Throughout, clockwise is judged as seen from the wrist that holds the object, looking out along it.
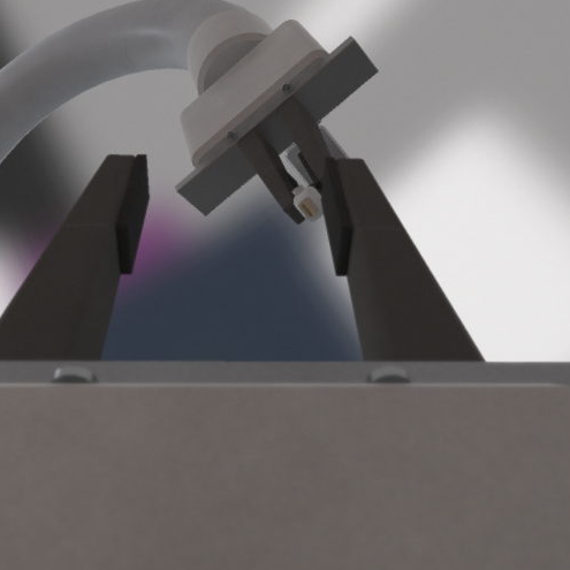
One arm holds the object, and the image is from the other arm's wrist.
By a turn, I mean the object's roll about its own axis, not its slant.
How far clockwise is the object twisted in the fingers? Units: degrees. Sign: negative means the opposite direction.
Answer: 0

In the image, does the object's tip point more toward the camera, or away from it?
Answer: toward

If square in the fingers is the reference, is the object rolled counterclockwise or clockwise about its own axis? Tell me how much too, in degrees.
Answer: 0°
